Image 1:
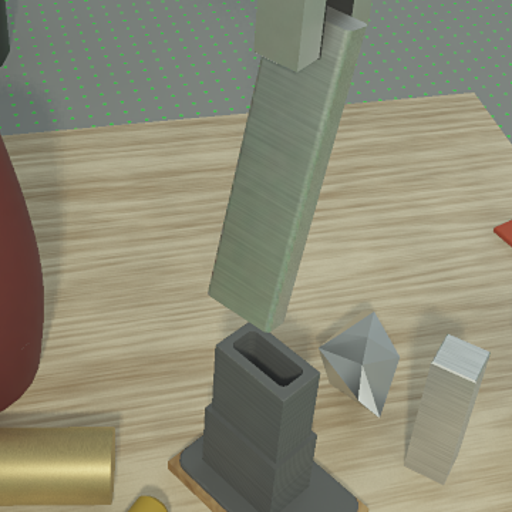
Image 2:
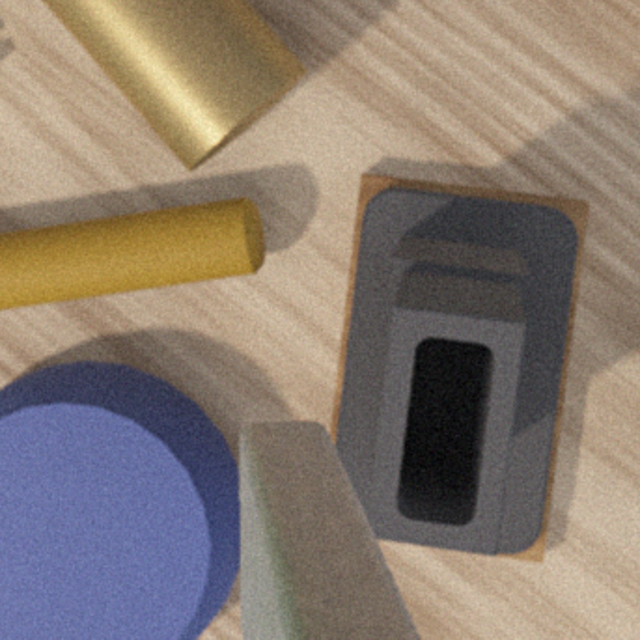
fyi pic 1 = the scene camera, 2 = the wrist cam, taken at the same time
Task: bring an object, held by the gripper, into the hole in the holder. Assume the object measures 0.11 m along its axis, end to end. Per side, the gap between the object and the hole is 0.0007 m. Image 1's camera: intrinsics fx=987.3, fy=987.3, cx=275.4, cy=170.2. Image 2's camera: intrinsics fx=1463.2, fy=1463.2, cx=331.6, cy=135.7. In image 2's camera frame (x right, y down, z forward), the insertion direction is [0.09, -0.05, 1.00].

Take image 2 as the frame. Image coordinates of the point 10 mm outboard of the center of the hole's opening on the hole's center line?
[444, 448]
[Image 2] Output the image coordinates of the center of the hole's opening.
[445, 431]
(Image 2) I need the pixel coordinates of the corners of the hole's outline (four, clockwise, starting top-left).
[416, 334], [497, 345], [474, 529], [393, 517]
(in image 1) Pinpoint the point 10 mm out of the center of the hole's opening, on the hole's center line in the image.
[269, 340]
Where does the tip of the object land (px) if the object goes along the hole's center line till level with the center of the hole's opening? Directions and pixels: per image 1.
[238, 390]
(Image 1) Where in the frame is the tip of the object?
[245, 306]
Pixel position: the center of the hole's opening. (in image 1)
[267, 358]
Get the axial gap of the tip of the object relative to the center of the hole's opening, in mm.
45.1 mm
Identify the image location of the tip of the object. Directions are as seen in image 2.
[284, 529]
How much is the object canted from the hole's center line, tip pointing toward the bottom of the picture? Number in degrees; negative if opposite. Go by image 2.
-0.9
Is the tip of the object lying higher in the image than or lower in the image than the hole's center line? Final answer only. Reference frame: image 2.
Lower
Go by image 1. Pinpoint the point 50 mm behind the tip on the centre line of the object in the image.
[276, 184]
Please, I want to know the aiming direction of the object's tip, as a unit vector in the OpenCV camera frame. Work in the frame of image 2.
[-0.12, -0.06, 0.99]
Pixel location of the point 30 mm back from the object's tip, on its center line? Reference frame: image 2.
[310, 624]
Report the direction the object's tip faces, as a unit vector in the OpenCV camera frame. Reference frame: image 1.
[-0.21, 0.85, 0.48]
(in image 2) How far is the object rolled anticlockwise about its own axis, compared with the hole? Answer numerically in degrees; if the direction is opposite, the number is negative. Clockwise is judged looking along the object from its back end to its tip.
6.7
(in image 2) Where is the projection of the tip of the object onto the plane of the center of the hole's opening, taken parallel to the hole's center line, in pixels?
[318, 439]
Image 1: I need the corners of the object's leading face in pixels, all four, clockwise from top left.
[205, 293], [224, 281], [286, 320], [267, 334]
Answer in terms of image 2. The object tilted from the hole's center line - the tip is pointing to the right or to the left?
Left
